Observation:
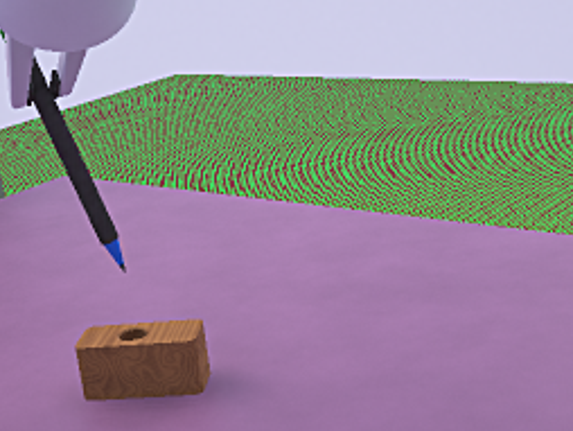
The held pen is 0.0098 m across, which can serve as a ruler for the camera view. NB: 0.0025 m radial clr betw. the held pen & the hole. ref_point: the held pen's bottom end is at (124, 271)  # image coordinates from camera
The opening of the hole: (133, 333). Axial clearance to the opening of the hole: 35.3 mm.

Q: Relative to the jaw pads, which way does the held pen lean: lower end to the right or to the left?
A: Right
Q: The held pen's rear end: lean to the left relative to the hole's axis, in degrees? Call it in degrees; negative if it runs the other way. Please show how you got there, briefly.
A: Lower end at (124, 271)
50 mm back along its center line: (83, 184)
If it were straight, that would be at (108, 176)
The difference has a component of 26.3 px to the left
At about 2.07 px/mm, that's 26.3 / 2.07 = 12.7 mm
Its rear end leans asin(12.7 / 50) = 15° that way, so its lower end points to the right
Answer: 15
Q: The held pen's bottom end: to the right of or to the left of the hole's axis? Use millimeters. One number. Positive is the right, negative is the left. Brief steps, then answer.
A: Lower end at (124, 271), hole at (133, 333)
Gap along the axis ≈ 35.3 mm
Pushed straight in, it lands at (135, 336)
Its miss has a component of 2.0 px to the right
Scale that way ≈ 1.97 px/mm
Offset = 2.0 / 1.97 = 1.0 mm
Answer: 1.0
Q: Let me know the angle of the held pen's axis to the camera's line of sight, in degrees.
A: 71°
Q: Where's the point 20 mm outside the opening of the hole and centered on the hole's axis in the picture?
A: (127, 297)
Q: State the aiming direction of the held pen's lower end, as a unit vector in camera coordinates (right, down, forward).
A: [0.37, 0.88, 0.29]
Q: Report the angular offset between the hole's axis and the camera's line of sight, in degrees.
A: 68°
